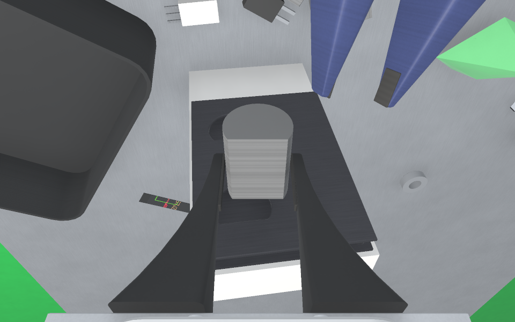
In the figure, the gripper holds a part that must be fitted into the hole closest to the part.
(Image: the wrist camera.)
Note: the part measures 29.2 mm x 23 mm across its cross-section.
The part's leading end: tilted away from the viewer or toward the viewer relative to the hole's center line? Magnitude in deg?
0°
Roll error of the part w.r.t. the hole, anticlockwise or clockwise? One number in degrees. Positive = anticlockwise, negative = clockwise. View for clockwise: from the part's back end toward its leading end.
-8
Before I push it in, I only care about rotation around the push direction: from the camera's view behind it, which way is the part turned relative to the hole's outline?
Clockwise
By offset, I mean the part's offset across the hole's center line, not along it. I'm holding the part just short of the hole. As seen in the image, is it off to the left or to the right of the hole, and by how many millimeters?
To the right, 7.9 mm
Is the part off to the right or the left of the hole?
It's off to the right.
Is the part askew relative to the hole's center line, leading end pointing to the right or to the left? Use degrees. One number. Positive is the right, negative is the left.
0
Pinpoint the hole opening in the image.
x=242, y=206
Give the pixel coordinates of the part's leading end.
x=257, y=185
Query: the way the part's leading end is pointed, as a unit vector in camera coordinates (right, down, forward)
[0.00, 0.69, 0.72]
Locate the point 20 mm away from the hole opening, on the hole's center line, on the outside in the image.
x=241, y=181
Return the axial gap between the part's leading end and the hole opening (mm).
17.3
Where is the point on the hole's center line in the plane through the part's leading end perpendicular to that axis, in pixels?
x=241, y=185
